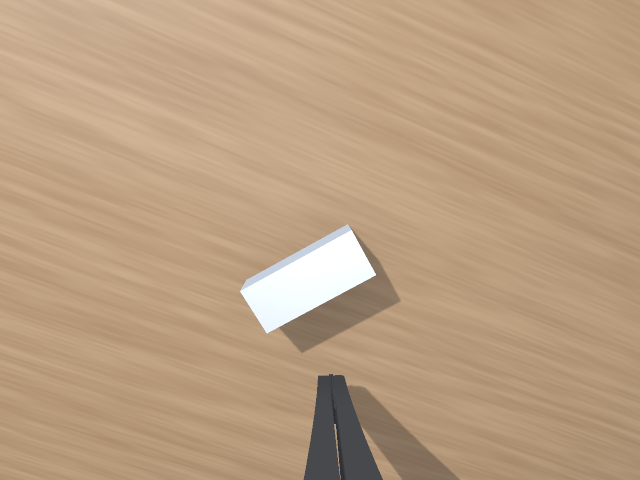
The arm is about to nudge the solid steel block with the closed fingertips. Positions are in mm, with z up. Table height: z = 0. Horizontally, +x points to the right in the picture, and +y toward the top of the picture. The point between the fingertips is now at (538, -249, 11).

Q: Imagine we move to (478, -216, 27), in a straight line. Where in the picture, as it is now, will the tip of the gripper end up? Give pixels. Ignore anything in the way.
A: (188, 333)

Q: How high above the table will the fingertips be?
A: 27 mm

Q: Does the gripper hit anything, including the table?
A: No

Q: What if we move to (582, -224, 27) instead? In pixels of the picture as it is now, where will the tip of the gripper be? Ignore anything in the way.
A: (435, 347)

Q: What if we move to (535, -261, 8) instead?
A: (325, 399)

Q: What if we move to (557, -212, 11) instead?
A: (373, 308)

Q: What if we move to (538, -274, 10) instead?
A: (330, 425)

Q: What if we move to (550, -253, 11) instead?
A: (355, 388)
